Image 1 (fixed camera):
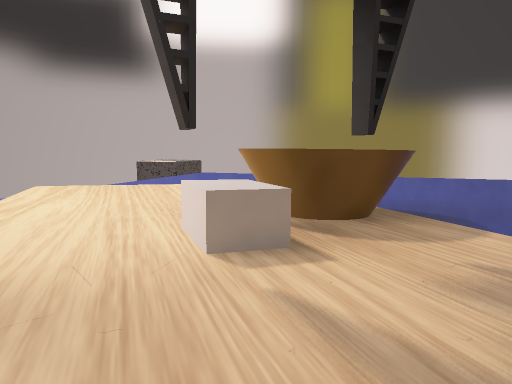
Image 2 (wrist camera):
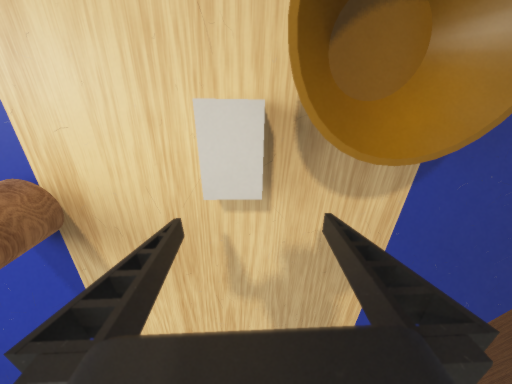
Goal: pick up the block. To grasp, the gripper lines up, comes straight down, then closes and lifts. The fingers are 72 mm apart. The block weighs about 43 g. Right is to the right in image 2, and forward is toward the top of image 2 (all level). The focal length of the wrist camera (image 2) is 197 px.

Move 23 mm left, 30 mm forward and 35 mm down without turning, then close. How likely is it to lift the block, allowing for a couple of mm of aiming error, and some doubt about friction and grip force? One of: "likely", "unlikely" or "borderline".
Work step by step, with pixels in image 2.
Open fingertips: [154, 153] and [273, 150]
Their height above the table: 12 mm
Way in: clear.
The fingers overlap it by 13 mm from their tips.
Width at the pads: 35 mm
Once gripped, the pads press on it head-on.
Weight: about 43 g
Center of mass: [232, 149], 1 mm horizontally from the middle of where it's gripped
The pads can hold that.
Answer: likely
